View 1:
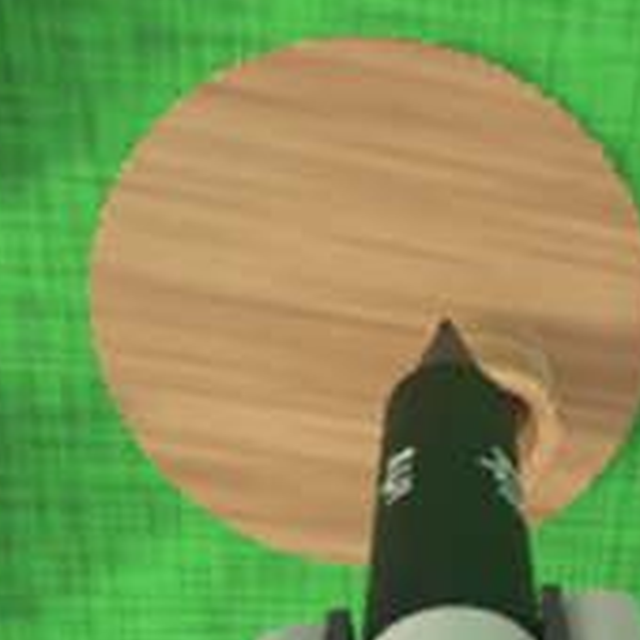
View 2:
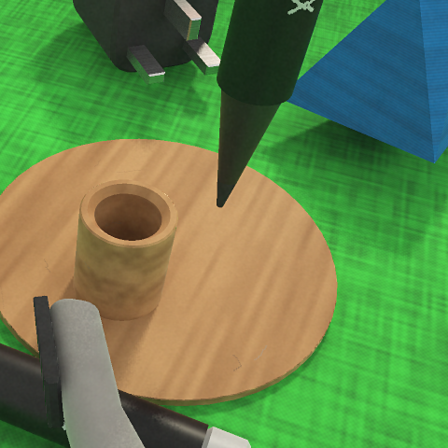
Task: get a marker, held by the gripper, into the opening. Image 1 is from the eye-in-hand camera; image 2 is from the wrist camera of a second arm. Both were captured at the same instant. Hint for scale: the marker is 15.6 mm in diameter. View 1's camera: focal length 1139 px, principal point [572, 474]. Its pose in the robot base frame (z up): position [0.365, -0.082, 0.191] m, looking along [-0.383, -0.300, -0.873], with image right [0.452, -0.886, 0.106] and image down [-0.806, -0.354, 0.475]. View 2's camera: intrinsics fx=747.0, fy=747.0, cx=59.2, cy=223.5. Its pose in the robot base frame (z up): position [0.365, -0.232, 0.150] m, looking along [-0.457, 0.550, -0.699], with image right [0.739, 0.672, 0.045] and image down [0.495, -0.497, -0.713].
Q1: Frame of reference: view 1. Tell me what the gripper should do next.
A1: Move the marker 0.53 cm to the right and 2.05 cm away from the viewer. Then guide it straight in.
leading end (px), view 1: [446, 323]
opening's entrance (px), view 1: [489, 437]
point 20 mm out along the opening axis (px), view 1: [494, 500]
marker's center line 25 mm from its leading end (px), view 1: [447, 391]
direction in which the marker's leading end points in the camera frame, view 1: [-0.10, -0.46, 0.88]
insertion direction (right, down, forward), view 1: [-0.11, -0.48, 0.87]
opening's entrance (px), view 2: [128, 211]
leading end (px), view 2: [219, 205]
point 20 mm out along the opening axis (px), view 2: [139, 144]
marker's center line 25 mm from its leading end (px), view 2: [244, 119]
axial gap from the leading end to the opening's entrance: 0.27 cm
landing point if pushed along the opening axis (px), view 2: [217, 213]
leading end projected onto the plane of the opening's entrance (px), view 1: [446, 316]

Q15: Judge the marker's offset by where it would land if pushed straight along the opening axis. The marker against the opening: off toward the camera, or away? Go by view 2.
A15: away

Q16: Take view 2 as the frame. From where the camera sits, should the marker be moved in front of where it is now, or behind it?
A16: in front
